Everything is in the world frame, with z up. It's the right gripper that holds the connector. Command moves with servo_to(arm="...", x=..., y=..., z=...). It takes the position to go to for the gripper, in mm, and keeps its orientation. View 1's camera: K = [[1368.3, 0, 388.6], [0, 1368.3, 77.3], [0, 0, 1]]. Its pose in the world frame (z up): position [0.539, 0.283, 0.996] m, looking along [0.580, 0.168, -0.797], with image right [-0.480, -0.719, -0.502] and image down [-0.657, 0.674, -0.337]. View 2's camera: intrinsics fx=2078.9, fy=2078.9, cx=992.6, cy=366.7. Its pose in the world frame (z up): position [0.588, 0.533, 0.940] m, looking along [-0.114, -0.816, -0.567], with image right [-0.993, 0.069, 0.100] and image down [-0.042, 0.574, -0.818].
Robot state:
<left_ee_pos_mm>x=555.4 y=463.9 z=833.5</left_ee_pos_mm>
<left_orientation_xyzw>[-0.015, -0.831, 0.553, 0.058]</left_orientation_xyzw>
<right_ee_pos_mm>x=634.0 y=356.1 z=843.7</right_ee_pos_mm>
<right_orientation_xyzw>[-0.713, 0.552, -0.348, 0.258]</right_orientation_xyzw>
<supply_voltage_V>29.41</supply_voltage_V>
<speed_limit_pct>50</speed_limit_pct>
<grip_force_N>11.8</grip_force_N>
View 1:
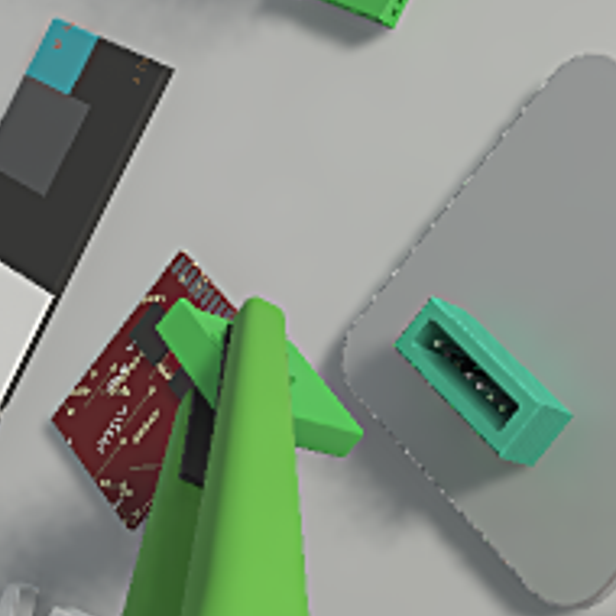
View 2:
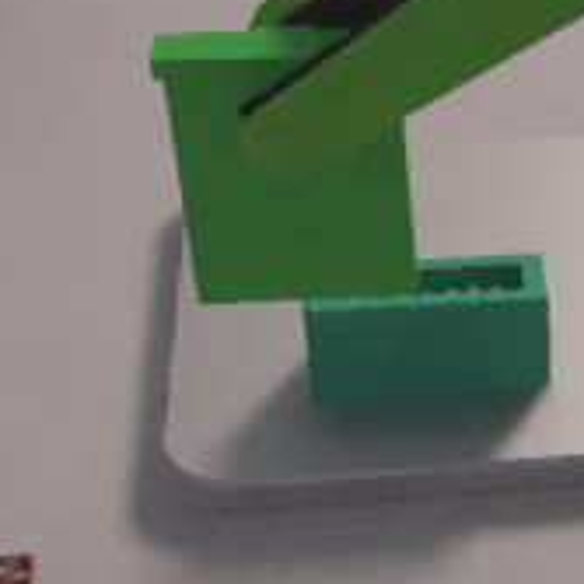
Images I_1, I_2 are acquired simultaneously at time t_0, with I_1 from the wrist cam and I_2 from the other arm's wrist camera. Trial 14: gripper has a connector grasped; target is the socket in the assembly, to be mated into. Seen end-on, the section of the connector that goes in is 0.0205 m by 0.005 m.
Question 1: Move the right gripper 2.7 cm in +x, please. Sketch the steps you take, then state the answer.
Now at x=634.0 y=356.1 z=843.7
Move by x=27.0 y=0.0 z=0.0
x: 634.0 + 27.0 = 661.0
y: 356.1 + 0.0 = 356.1
z: 843.7 + 0.0 = 843.7
So: servo_to(arm="right", x=661.0, y=356.1, z=843.7)
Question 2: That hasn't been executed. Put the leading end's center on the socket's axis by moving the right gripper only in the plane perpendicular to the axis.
servo_to(arm="right", x=626.1, y=338.0, z=843.7)
